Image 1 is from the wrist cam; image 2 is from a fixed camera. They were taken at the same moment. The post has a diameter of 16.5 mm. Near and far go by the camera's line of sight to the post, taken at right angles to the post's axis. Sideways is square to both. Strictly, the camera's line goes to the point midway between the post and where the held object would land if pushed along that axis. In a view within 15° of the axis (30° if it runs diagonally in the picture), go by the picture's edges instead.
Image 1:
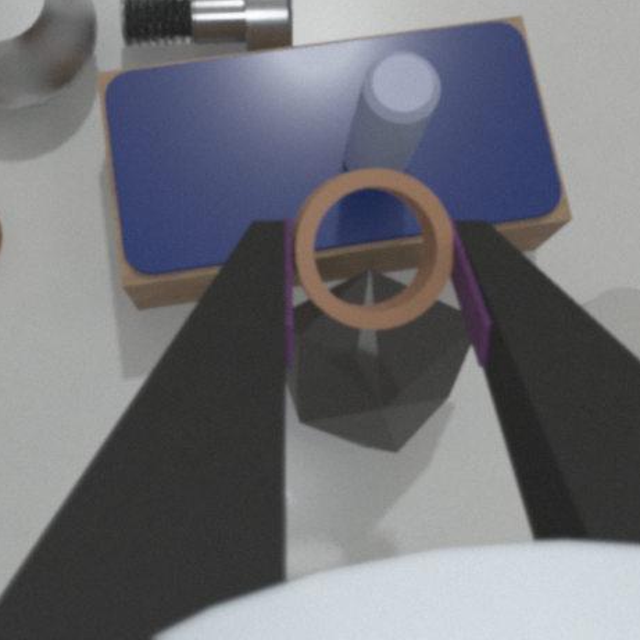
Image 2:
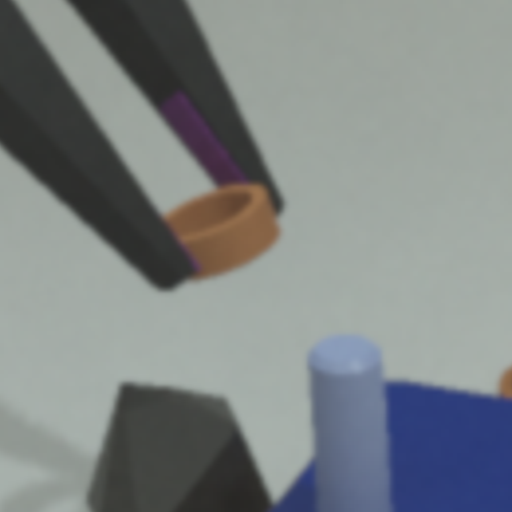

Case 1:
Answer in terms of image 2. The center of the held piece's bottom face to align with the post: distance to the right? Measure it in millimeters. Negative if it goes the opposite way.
26

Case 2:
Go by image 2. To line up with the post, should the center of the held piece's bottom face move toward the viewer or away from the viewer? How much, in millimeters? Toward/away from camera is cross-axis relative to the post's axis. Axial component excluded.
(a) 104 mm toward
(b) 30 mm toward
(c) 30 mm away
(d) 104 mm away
b

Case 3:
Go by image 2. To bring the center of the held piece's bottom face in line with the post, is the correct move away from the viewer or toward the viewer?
toward

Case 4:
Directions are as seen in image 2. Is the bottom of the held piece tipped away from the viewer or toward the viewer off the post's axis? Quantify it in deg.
6° toward
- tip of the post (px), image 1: (402, 83)
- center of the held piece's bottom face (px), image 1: (365, 246)
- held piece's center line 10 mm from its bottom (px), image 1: (375, 249)
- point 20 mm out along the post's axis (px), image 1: (419, 39)
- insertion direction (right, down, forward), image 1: [-0.03, 0.25, 0.97]
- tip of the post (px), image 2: (344, 347)
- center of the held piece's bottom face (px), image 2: (222, 252)
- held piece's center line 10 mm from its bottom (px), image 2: (207, 214)
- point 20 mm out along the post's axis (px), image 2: (339, 267)
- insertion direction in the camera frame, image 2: [0.10, 0.91, 0.40]
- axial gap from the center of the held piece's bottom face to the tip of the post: 10 mm
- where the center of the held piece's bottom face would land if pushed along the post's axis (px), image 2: (225, 292)
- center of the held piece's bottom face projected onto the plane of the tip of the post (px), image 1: (359, 259)
